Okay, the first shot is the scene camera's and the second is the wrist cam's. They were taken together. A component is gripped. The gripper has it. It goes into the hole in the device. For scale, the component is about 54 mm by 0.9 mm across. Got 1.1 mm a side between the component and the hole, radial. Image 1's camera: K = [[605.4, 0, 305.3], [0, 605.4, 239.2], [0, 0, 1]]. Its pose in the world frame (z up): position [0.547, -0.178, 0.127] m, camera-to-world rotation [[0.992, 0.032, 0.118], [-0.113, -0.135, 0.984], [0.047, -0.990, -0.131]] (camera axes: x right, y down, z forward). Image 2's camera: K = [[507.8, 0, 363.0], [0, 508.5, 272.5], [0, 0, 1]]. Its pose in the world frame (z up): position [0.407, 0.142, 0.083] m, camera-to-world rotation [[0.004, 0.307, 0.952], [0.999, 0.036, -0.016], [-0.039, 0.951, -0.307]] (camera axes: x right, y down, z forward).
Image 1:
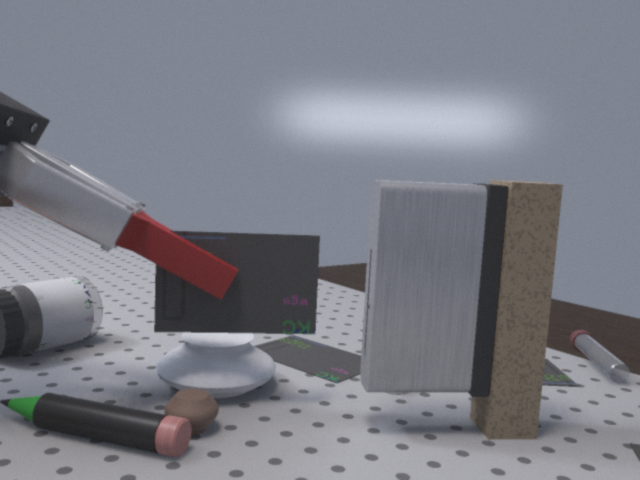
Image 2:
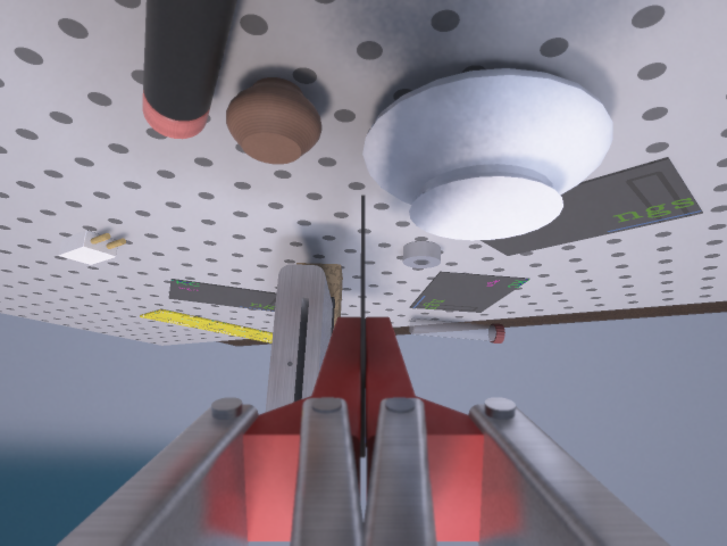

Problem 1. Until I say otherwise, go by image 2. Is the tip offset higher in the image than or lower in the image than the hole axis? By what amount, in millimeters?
5 mm lower

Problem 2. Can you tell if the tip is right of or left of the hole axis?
Right

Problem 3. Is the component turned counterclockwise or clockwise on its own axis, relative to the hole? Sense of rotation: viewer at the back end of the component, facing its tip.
Counterclockwise

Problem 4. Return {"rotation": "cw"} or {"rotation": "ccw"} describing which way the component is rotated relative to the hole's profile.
{"rotation": "ccw"}

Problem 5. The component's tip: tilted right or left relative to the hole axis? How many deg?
0.0°

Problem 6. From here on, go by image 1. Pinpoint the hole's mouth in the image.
(367, 304)

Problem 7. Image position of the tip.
(317, 285)

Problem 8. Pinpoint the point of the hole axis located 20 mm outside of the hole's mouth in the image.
(328, 303)

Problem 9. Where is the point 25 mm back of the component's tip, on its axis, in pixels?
(271, 284)

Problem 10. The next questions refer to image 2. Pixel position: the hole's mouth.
(300, 364)

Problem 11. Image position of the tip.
(364, 369)

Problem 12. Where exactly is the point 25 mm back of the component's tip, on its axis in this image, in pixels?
(364, 359)

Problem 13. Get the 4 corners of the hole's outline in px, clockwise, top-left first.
(302, 297), (309, 297), (299, 437), (291, 436)

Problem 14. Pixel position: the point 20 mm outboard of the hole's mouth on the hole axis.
(294, 357)

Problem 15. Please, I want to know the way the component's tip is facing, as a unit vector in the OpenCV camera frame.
[0.00, 0.31, 0.95]

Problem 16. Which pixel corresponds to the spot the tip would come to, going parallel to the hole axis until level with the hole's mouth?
(364, 376)

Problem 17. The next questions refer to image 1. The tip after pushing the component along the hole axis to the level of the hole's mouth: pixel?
(357, 286)
